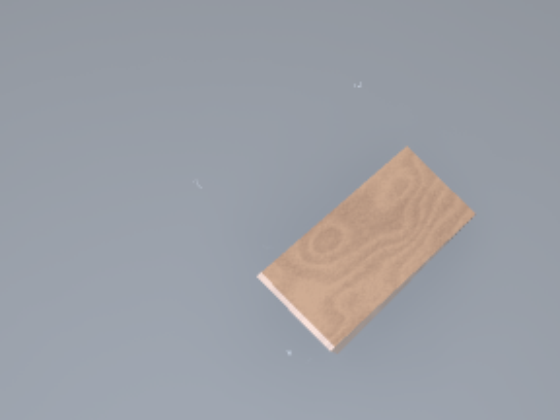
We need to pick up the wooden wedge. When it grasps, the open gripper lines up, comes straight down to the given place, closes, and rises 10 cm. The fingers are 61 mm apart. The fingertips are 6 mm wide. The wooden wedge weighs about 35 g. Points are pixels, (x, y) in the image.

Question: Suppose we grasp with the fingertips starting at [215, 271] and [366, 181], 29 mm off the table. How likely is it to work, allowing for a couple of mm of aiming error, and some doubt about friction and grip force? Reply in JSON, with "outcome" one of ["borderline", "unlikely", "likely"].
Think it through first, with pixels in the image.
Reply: Way in: clear.
Between the pads: nothing. They close 2 mm to the side of it.
Answer: {"outcome": "unlikely"}
